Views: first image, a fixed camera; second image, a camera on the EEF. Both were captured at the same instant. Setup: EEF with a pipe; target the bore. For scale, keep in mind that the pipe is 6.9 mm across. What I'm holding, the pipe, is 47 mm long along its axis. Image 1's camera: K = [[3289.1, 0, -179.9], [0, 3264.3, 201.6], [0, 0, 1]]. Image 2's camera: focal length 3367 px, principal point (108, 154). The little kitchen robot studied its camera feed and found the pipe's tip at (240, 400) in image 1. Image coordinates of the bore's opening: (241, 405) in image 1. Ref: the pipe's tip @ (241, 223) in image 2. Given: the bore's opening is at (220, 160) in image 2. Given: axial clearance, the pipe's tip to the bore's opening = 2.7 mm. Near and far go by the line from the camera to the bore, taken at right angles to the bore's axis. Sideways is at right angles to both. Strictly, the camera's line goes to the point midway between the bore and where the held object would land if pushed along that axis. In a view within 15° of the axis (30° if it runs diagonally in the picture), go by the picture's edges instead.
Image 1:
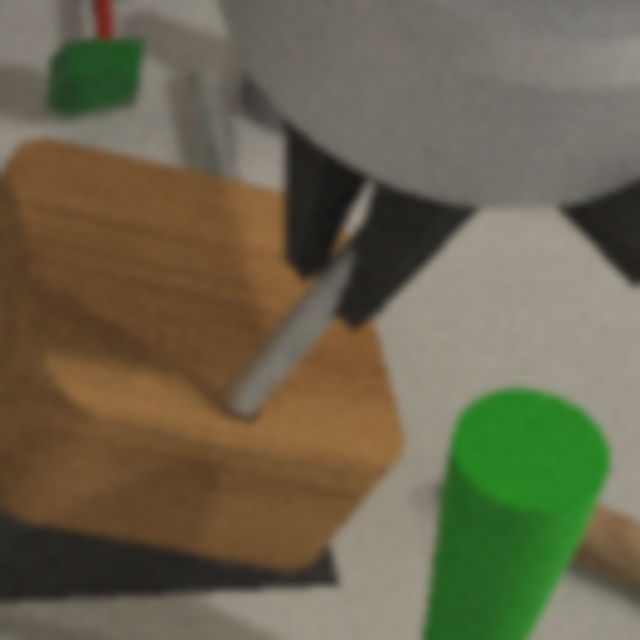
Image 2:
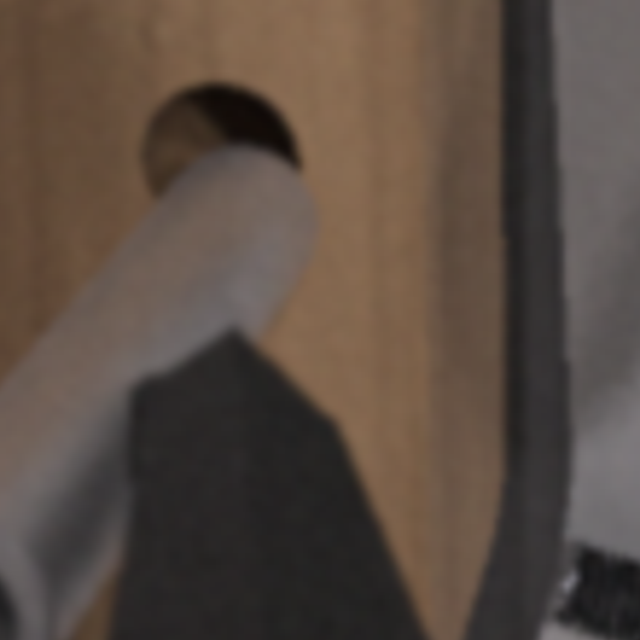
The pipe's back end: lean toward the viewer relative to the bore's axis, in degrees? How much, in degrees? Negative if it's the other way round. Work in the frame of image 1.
-2

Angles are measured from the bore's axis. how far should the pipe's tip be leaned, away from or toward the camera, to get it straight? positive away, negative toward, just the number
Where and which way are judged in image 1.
+2°

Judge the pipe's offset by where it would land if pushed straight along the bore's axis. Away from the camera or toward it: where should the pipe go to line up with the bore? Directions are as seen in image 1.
Away from it

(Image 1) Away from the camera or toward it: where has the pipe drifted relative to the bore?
Toward it

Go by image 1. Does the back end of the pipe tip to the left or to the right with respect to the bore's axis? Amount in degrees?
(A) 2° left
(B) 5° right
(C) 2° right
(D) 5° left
C

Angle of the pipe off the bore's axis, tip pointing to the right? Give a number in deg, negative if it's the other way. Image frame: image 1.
-2
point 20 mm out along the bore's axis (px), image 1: (297, 333)
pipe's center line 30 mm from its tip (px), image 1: (331, 290)
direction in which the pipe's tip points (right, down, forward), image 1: [-0.42, 0.64, 0.64]
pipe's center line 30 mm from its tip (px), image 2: (79, 442)
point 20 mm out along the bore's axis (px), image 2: (123, 303)
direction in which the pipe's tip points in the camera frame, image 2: [0.23, -0.24, 0.94]
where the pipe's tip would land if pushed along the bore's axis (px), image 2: (253, 205)
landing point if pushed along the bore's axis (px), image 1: (232, 409)
